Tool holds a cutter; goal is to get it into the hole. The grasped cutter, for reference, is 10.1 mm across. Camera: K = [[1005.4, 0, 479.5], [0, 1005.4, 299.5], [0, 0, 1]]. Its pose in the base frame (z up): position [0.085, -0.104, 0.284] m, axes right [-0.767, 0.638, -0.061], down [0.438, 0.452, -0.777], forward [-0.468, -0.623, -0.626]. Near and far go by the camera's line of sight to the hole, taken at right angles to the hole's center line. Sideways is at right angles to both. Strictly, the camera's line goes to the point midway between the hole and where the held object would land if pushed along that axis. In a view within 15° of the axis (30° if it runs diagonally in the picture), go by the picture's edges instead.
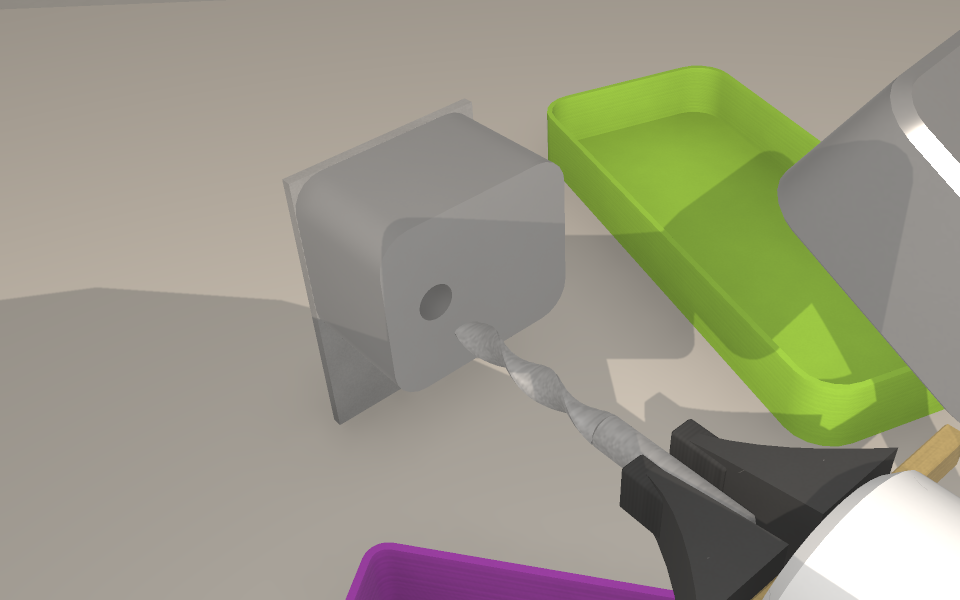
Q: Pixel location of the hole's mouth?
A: (436, 302)
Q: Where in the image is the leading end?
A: (467, 328)
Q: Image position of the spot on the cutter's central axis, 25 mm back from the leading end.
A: (523, 370)
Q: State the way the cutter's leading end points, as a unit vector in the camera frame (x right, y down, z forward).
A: [-0.64, -0.45, 0.62]
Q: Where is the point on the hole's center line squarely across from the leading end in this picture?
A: (467, 325)
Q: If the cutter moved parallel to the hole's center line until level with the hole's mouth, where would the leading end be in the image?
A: (436, 305)
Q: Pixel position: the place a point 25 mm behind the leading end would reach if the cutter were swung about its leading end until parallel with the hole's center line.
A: (523, 370)
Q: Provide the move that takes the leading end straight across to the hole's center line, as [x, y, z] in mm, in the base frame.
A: [-0.1, 0.0, 1.2]
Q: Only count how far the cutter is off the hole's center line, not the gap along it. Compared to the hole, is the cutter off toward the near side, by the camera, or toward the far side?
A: Toward the far side, 1.0 mm.
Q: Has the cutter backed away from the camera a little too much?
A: Yes
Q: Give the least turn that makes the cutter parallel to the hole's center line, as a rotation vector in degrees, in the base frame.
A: [0, 0, 0]
